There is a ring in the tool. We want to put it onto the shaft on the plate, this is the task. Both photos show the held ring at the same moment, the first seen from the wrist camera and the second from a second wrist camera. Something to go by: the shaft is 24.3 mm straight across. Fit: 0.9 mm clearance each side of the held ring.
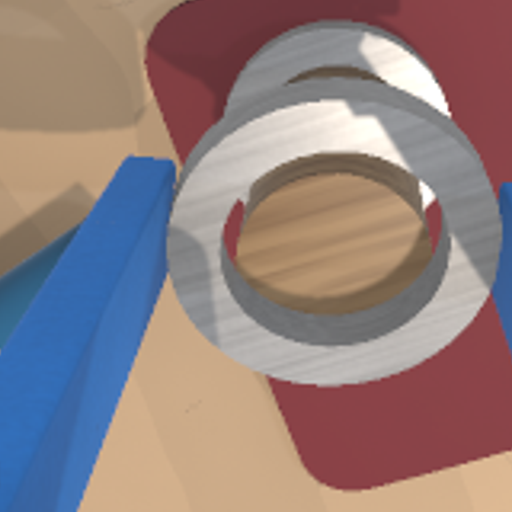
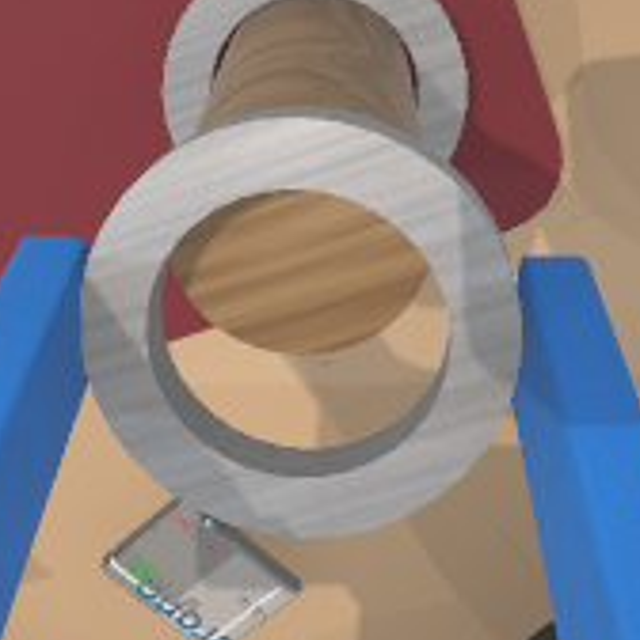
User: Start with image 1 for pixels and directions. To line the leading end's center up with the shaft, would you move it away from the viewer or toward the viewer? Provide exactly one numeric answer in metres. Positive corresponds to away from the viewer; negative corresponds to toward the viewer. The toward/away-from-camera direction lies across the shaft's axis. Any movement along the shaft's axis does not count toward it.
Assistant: 0.0067

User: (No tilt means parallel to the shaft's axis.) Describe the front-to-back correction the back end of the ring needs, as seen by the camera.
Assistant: Leaning toward the camera

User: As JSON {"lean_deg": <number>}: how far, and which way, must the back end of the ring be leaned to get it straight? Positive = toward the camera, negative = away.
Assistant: {"lean_deg": 8}

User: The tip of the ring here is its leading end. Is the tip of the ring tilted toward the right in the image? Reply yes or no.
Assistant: no

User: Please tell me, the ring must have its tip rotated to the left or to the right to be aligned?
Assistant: To the right.
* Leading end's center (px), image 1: (332, 225)
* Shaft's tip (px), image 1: (334, 265)
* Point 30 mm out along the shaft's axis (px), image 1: (331, 396)
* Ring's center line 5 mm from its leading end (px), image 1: (335, 247)
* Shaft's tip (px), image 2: (300, 235)
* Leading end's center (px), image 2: (304, 315)
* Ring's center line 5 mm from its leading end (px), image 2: (298, 333)
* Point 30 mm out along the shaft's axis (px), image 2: (284, 397)
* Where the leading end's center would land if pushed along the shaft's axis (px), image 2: (305, 302)
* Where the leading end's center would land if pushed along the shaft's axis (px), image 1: (332, 215)
